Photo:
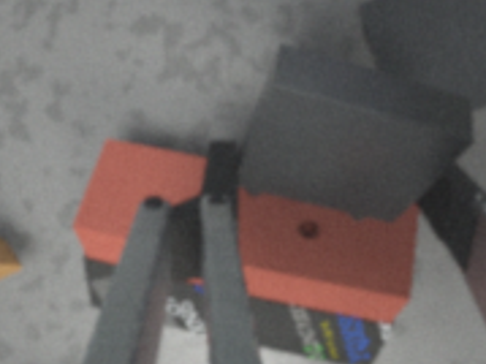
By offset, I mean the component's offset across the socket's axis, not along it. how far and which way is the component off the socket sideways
16 mm right
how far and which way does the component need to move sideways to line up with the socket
16 mm left
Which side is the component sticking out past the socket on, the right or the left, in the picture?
right
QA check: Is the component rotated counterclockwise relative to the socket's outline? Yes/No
Yes
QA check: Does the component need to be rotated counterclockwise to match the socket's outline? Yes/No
No
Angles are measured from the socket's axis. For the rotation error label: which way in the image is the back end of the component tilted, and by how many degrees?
Right, 10°
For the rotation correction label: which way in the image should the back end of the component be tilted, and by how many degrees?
Left, 10°
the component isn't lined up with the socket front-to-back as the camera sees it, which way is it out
back, away from the camera
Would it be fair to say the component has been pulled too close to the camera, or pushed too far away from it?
pushed
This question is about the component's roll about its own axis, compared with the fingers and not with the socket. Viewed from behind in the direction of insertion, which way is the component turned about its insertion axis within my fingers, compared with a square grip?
Clockwise
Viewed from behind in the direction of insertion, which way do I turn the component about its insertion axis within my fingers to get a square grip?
Anticlockwise
